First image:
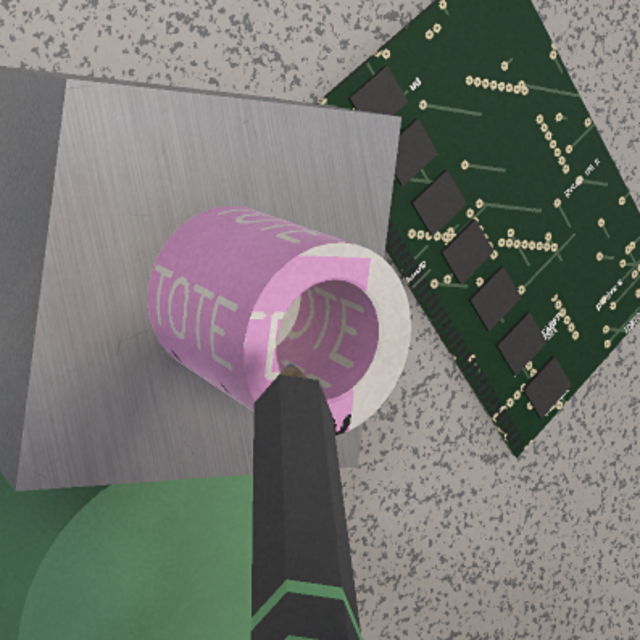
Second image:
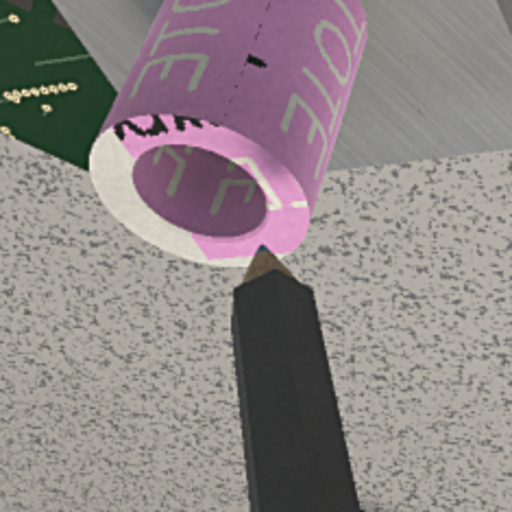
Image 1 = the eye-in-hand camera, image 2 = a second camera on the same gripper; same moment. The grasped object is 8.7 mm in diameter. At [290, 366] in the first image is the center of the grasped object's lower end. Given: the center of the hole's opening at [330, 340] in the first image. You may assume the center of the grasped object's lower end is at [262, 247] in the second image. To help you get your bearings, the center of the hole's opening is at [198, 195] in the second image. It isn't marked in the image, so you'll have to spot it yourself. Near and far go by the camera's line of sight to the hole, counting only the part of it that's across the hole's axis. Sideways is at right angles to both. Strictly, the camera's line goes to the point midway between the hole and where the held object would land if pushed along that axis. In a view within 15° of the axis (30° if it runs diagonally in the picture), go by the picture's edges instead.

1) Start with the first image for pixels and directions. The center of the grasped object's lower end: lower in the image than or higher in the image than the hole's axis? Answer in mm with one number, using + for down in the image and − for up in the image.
5.0
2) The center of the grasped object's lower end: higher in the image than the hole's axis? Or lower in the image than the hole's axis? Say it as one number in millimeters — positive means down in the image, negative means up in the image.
5.0
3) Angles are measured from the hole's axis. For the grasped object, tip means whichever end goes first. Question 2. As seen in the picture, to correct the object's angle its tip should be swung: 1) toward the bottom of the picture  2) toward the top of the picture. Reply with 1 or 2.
1
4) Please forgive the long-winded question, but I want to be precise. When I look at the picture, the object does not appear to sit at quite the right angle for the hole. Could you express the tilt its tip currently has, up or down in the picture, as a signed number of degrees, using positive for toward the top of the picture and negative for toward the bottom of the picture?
+20.4°
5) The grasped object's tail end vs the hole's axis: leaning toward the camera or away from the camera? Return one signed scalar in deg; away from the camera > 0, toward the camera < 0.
-22.1
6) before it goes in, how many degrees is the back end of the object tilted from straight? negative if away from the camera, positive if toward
+22.1°
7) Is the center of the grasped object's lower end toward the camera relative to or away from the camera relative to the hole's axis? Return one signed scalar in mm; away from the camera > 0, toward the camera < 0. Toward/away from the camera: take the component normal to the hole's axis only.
-10.3
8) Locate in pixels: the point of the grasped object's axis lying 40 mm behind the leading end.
[303, 576]
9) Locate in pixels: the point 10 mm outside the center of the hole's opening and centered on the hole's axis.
[375, 362]
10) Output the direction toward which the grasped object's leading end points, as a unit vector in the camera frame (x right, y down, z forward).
[0.01, -0.18, 0.98]
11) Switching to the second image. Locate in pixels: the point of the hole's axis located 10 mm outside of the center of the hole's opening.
[169, 266]
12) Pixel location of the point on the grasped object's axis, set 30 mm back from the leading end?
[293, 447]
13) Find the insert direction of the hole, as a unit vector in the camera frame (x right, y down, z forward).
[0.24, -0.69, 0.68]
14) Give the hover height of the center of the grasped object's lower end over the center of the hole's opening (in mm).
9.1 mm
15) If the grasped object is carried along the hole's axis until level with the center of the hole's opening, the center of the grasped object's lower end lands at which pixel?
[284, 181]
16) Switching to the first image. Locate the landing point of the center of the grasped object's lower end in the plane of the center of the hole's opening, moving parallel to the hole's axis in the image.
[253, 346]
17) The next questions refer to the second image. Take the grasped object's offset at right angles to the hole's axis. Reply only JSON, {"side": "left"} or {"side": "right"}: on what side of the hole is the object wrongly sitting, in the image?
{"side": "right"}
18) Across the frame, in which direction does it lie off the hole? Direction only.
right
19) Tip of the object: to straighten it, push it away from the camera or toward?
Toward
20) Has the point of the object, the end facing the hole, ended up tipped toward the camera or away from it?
Away from it
